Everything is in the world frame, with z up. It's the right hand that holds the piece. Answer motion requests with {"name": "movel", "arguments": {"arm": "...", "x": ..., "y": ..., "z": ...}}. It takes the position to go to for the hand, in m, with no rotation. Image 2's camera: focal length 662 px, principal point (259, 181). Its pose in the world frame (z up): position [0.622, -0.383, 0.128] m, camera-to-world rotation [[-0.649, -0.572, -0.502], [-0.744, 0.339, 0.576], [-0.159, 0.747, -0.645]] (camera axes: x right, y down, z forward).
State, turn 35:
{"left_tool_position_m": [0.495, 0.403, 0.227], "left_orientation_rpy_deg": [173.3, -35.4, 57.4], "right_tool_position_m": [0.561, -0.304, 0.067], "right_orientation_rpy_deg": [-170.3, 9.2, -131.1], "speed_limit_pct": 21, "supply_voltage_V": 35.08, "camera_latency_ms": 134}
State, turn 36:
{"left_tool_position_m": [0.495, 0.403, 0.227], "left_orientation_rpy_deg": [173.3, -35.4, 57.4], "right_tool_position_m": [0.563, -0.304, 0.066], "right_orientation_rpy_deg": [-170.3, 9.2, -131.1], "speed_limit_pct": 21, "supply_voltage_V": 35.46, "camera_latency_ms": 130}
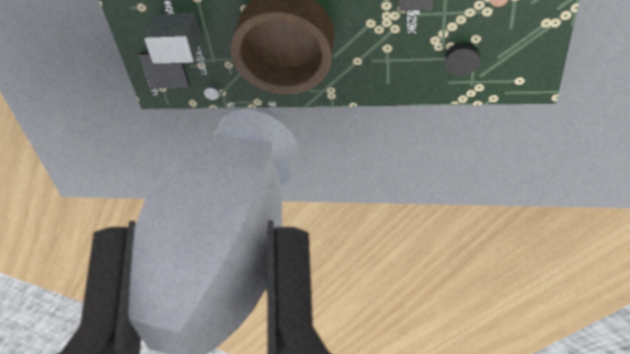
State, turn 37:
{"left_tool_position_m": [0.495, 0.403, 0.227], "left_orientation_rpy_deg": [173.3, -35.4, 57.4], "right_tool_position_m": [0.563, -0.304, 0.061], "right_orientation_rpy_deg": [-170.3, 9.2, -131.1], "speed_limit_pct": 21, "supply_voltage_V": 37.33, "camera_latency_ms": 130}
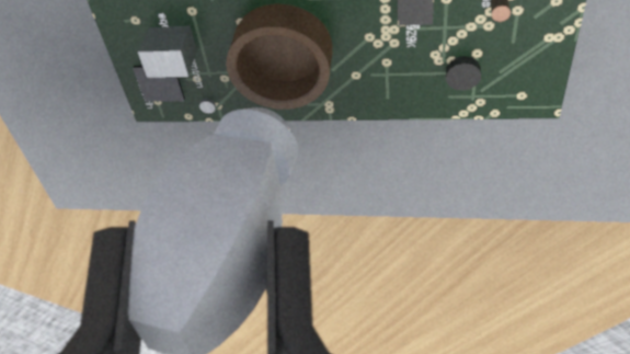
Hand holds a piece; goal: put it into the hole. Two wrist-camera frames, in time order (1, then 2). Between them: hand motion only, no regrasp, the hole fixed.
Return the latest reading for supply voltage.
37.33 V

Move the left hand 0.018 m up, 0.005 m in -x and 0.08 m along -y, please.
{"name": "movel", "arguments": {"arm": "left", "x": 0.490, "y": 0.323, "z": 0.245}}
